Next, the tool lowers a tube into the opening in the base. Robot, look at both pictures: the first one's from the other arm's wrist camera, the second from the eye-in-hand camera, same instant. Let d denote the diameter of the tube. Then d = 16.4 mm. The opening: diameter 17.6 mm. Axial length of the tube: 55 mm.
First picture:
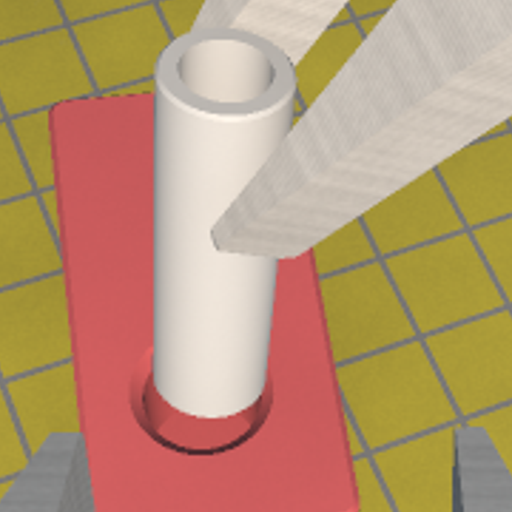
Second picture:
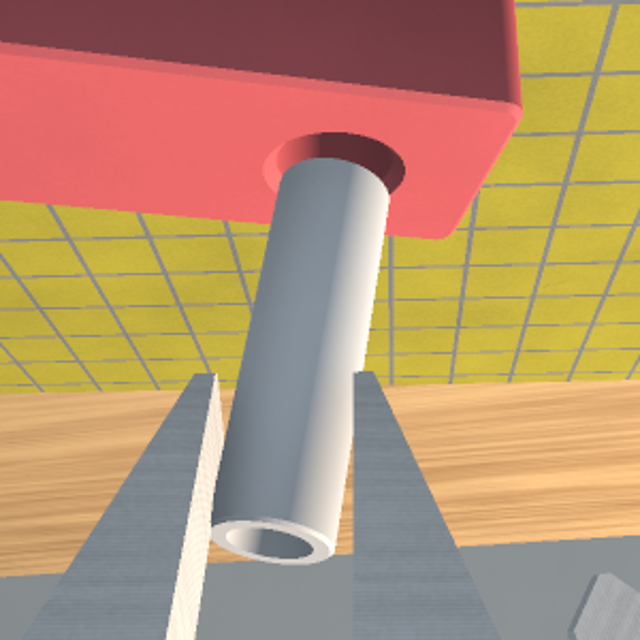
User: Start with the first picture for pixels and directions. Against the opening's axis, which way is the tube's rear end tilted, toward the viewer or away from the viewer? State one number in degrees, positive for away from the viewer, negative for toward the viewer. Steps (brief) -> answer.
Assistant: If it were straight, the tube would be seen about 29° from end-on
It's seen about 39° from end-on
Its rear end leans 39 - 29 = 10° away from the viewer, so its tip points toward the viewer
Answer: 10

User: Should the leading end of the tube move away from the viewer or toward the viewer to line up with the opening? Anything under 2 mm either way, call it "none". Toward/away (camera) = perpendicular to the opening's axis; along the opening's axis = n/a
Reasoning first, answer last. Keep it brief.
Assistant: The first picture: tip at (209, 373), opening at (201, 390)
The second picture: tip at (334, 194), opening at (334, 173)
Let g be the gap along the axis, d the offset away from the first picture's camera, and s the offset to the right in the first picture
s ≈ 1.3 mm
In the first picture it looks 2.5 mm out along the axis: 0.48 g + 0.88 d - 0.01 s = 2.5
In the second picture it looks 3.1 mm out along the axis: 0.85 g - 0.13 d - 0.51 s = 3.1
Solving: g = 4.5 mm, d = 0.4 mm
Answer: none

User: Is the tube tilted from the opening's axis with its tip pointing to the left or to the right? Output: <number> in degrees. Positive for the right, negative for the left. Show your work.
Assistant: Tip at (209, 373)
50 mm back along its center line: (224, 103)
If it were straight, that would be at (196, 160)
The difference has a component of 32.2 px to the right
At about 8.62 px/mm, that's 32.2 / 8.62 = 3.7 mm
Its rear end leans asin(3.7 / 50) = 4° that way, so its tip points to the left
Answer: -4
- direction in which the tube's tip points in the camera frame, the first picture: [-0.12, 0.57, 0.81]
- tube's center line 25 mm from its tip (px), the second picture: (307, 339)
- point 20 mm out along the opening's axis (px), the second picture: (334, 293)
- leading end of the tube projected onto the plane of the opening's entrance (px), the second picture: (334, 168)
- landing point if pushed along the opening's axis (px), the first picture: (210, 387)

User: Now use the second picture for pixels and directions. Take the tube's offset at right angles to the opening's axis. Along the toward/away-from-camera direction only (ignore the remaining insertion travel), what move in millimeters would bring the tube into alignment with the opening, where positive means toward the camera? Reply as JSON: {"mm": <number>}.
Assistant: {"mm": -1.4}

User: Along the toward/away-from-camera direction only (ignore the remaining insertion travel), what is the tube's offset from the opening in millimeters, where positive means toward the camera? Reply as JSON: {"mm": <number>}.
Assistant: {"mm": 1.4}
